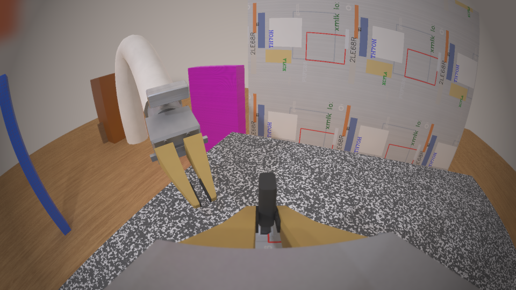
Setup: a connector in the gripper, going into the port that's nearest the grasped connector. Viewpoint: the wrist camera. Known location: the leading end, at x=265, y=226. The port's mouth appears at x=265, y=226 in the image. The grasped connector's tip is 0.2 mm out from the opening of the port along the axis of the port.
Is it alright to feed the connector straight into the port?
Yes. It's lined up and straight, so slide it straight in.

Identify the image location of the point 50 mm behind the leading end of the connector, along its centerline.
x=267, y=183

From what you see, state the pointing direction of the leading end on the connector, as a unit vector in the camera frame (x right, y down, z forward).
[0.00, 0.89, 0.46]

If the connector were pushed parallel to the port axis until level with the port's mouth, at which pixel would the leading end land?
x=265, y=226
